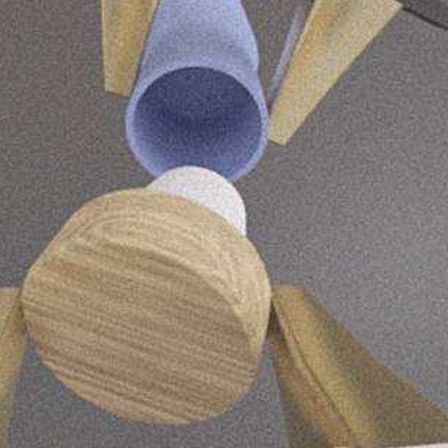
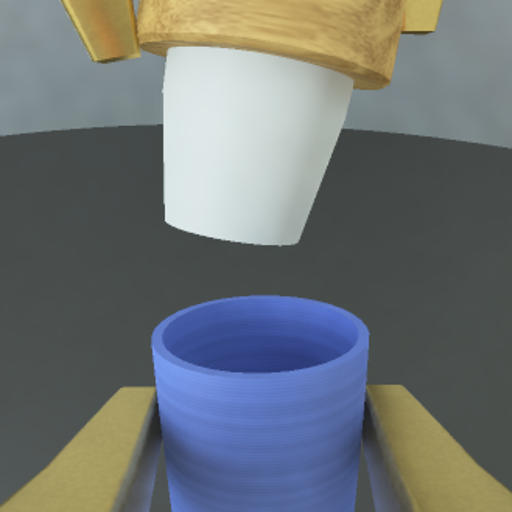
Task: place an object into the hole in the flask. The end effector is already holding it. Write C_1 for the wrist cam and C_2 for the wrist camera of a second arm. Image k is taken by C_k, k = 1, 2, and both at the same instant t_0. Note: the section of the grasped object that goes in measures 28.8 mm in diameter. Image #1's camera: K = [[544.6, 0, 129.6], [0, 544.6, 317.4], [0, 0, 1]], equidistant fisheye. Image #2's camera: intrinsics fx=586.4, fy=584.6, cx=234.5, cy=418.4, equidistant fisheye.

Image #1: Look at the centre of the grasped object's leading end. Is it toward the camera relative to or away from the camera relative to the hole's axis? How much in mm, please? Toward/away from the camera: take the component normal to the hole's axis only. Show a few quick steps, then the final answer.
Image #1: tip at [194, 212], hole at [197, 127]
Image #2: tip at [232, 228], hole at [260, 330]
Let g be the gap along the axis, d the offset away from image #1's camera, and s the offset to the right in image #1
s ≈ 0.3 mm
In image #1 it looks 18.6 mm out along the axis: 0.38 g + 0.93 d = 18.6
In image #2 it looks 17.0 mm out along the axis: 0.93 g + 0.36 d - 0.1 s = 17.0
Solving: g = 12.6 mm, d = 14.9 mm
Answer: away, 14.9 mm
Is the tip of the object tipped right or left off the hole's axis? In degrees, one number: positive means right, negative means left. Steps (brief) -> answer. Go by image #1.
Tip at [194, 212]
30 mm back along its center line: [155, 295]
If it were straight, that would be at [190, 301]
The difference has a component of 34.7 px left
At about 5.68 px/mm, that's 34.7 / 5.68 = 6.1 mm
Its tail end leans asin(6.1 / 30) = 12° that way, so its tip points right
Answer: 12
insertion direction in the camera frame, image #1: [0.12, -0.67, 0.73]
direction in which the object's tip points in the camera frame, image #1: [0.32, -0.63, 0.70]
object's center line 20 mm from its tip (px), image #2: [252, 109]
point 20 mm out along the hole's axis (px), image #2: [256, 196]
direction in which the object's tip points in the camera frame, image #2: [-0.16, 0.86, 0.48]
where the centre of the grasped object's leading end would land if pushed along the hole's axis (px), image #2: [235, 299]
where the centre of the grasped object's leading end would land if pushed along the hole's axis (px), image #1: [196, 185]
